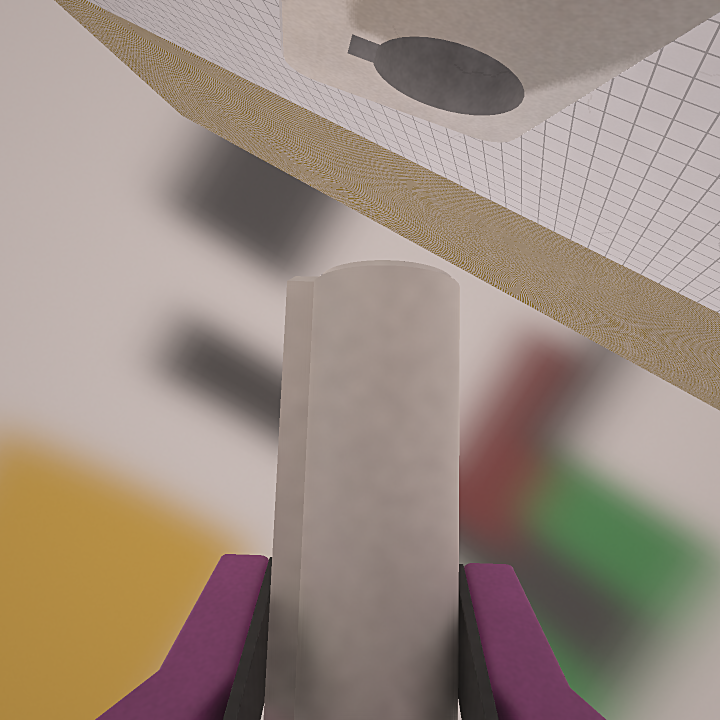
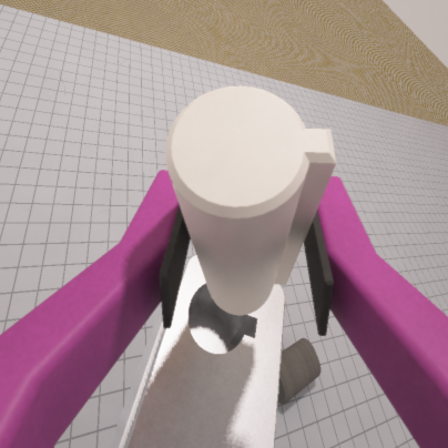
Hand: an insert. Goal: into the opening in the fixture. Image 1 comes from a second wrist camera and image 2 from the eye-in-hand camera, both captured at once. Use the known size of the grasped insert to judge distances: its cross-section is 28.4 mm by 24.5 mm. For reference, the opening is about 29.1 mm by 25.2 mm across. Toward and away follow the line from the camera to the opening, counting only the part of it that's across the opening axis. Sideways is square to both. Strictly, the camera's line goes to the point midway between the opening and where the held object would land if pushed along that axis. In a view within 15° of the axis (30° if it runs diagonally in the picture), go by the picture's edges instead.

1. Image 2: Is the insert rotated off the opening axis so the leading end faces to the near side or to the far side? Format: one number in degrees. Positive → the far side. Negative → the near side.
20
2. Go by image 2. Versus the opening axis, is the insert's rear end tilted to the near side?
Yes
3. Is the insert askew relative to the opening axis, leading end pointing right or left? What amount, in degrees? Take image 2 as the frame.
Right, 6°
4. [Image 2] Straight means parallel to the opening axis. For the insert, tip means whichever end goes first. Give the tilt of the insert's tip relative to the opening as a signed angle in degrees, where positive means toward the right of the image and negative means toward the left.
+6°
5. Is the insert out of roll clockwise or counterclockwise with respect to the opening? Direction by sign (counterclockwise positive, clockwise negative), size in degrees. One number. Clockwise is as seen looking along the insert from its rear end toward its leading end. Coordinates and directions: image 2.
11
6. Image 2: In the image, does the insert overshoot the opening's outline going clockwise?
No.
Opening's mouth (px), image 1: (447, 80)
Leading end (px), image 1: (386, 281)
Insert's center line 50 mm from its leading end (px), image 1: (378, 594)
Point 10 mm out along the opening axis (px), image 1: (428, 142)
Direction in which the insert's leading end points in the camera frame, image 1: [0.03, -0.99, 0.15]
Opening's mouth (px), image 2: (218, 314)
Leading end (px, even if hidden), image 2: (240, 273)
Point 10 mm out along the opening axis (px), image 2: (224, 303)
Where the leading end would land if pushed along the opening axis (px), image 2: (218, 314)
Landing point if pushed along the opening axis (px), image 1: (446, 80)
